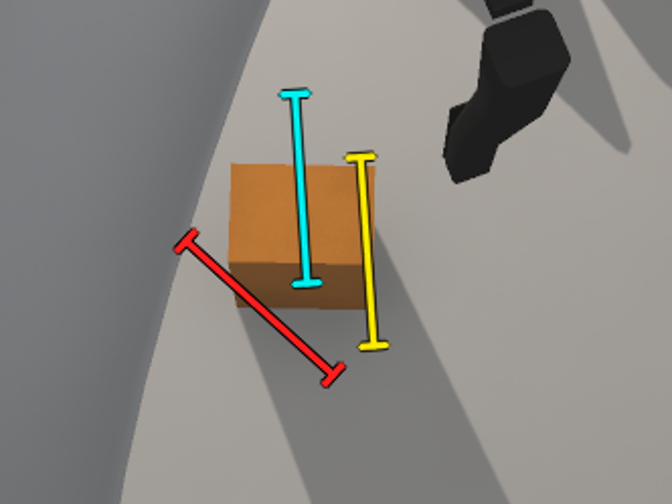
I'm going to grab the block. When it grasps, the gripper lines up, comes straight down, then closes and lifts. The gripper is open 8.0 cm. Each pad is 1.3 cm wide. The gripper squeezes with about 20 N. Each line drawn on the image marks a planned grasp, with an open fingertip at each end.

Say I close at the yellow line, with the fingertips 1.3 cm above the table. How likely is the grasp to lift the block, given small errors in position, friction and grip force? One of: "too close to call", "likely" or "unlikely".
likely
